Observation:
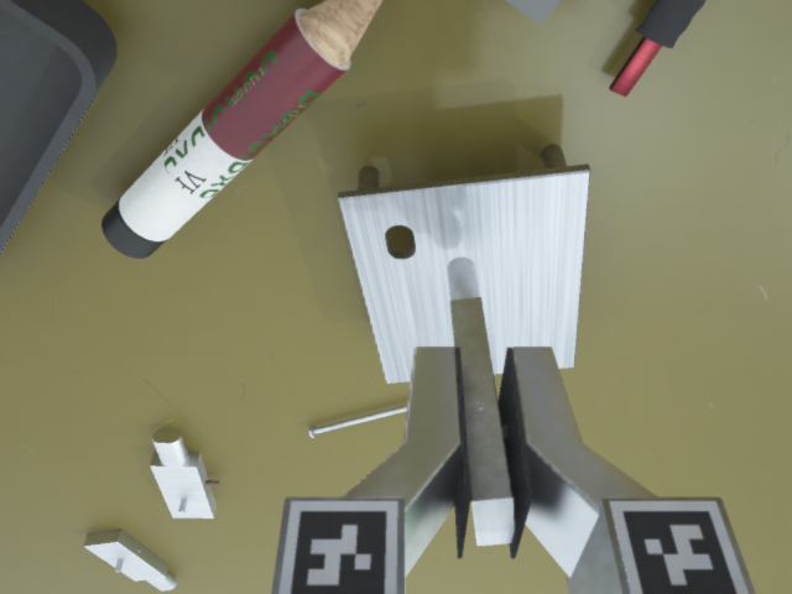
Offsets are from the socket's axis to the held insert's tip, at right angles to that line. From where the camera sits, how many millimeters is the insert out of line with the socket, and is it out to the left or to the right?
13.5 mm, to the right

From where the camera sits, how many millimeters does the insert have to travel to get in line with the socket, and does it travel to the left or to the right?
13.5 mm, to the left

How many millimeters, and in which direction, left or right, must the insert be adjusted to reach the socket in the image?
13.5 mm, left

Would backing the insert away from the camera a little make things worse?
Yes

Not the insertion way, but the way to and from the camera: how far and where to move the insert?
2.6 mm closer to the camera

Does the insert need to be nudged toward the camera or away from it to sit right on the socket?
Toward it

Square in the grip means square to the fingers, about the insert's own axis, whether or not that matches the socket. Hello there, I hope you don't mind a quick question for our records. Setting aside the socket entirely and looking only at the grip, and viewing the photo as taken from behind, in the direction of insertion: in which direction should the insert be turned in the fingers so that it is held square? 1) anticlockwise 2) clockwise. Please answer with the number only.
2
